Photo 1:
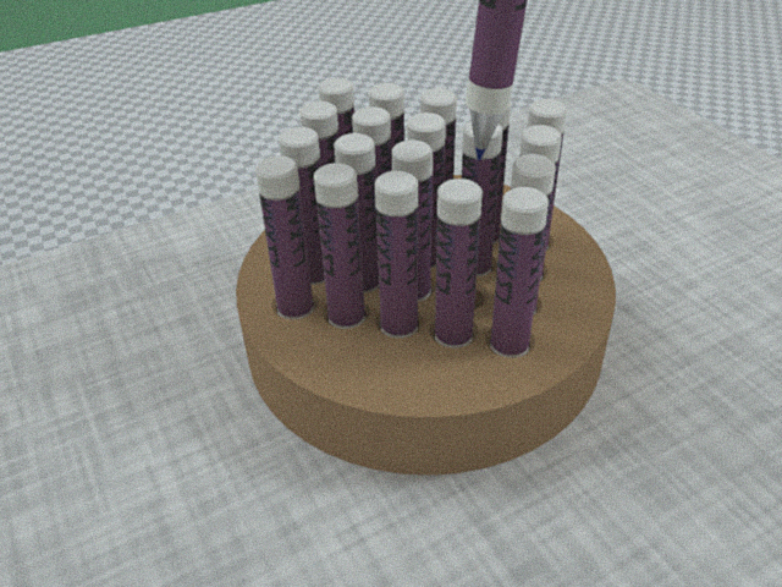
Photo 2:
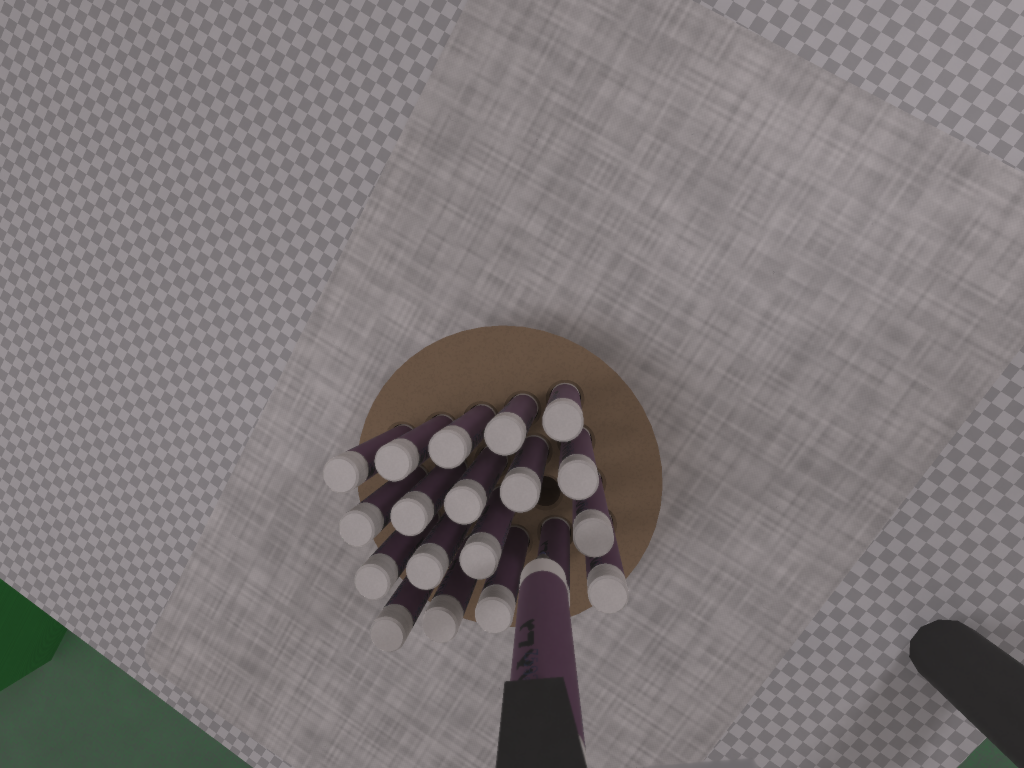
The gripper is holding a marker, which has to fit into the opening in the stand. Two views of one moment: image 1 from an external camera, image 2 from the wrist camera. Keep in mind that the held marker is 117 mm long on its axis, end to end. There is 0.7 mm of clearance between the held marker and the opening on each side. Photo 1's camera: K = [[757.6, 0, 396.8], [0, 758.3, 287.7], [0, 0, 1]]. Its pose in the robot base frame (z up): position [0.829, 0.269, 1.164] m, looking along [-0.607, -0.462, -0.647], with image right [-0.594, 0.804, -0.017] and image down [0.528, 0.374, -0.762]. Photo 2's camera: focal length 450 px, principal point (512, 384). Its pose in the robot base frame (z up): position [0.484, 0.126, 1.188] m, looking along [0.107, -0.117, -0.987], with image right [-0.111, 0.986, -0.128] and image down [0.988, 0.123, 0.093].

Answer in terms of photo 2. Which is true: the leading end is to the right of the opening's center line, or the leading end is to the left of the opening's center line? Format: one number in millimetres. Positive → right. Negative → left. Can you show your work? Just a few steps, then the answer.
Leading end at (543, 553), opening at (544, 492)
Gap along the axis ≈ 79.9 mm
Pushed straight in, it lands at (550, 494)
Its miss has a component of 6.3 px right
Scale that way ≈ 1.61 px/mm
Offset = 6.3 / 1.61 = 3.9 mm
Final answer: +3.9
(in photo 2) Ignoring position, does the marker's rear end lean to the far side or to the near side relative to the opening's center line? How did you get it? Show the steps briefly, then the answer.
If it were straight, the marker would be seen about 26° from end-on
It's seen about 23° from end-on
Its rear end leans 26 - 23 = 3° to the near side, so its leading end points to the far side
Final answer: Near side
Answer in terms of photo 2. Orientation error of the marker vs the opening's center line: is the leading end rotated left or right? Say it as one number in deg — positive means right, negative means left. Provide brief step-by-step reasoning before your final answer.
Leading end at (543, 553)
50 mm back along its center line: (543, 615)
If it were straight, that would be at (534, 622)
The difference has a component of 8.2 px right
At about 2.98 px/mm, that's 8.2 / 2.98 = 2.8 mm
Its rear end leans asin(2.8 / 50) = 3° that way, so its leading end points left
Final answer: -3
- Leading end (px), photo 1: (479, 159)
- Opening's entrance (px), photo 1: (464, 294)
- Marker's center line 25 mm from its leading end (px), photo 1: (487, 105)
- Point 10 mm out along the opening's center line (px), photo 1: (465, 279)
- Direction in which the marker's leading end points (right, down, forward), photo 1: [-0.06, 0.77, 0.63]
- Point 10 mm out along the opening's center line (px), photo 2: (543, 497)
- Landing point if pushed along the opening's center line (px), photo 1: (470, 298)
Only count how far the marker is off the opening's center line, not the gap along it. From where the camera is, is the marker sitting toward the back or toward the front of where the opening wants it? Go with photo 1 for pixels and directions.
front
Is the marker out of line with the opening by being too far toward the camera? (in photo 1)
Yes
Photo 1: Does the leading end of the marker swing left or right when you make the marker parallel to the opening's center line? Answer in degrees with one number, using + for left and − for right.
-5
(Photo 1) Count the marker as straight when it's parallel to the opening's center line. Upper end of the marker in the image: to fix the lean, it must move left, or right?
left
